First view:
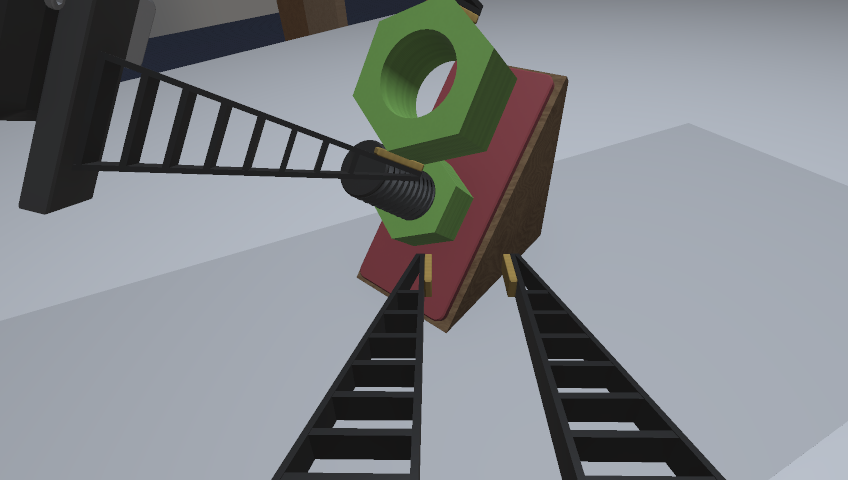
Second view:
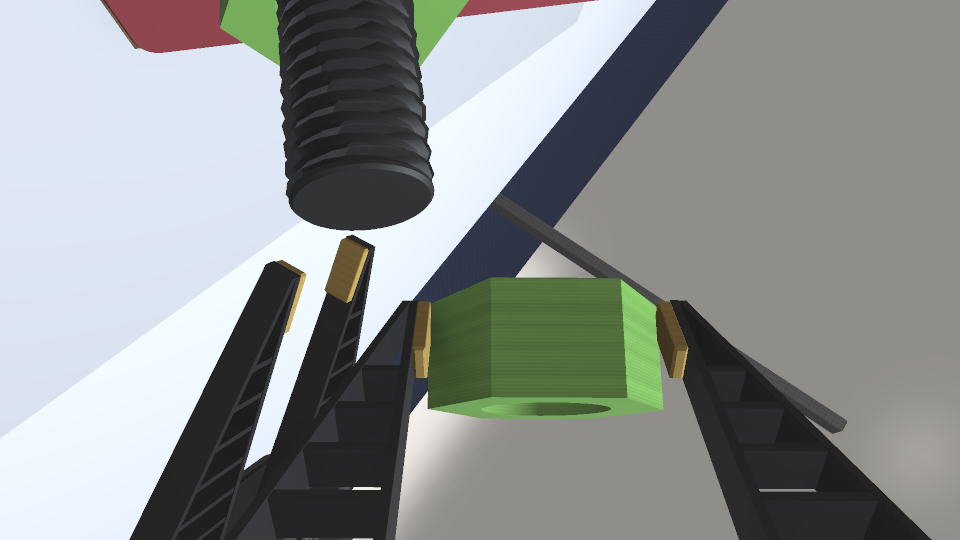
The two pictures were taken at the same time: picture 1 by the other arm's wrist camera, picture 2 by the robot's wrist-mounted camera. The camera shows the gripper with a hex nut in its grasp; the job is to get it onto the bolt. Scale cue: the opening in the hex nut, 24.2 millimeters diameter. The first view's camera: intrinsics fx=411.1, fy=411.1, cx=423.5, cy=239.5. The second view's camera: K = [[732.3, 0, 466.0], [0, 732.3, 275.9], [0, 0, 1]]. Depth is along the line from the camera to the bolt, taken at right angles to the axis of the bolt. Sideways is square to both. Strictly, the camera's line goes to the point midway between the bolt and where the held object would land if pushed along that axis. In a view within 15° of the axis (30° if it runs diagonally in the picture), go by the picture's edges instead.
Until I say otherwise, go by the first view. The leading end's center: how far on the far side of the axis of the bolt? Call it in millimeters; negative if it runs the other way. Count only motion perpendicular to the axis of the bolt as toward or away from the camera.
-23.4

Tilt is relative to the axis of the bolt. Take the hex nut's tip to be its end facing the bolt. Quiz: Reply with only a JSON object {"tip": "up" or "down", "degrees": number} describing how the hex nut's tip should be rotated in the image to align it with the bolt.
{"tip": "down", "degrees": 7}

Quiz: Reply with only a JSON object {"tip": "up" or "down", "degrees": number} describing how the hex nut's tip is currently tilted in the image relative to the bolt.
{"tip": "up", "degrees": 7}

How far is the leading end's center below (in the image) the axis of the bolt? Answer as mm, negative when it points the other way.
-36.4

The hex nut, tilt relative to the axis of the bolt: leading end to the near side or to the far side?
Far side

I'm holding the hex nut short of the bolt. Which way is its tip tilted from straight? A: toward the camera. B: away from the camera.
B

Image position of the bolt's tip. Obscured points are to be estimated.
(362,167)

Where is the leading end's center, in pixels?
(449,99)

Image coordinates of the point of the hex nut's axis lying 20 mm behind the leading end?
(417,74)

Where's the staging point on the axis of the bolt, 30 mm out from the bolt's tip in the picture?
(305,136)

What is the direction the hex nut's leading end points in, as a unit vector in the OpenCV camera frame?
[0.49, 0.04, 0.87]

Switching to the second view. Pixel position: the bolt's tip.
(362,202)

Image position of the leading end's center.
(542,304)

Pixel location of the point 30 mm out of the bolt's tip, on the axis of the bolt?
(379,388)

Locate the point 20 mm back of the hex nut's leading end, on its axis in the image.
(545,407)

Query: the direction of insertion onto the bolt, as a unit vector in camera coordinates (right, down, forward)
[-0.13, -0.93, 0.34]

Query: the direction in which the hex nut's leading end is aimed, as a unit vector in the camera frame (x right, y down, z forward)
[0.00, -0.96, 0.28]

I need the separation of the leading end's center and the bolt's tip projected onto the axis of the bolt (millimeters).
11.1 mm

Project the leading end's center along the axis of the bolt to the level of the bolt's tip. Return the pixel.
(533,251)

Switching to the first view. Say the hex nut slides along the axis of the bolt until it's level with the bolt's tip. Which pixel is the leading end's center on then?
(463,114)
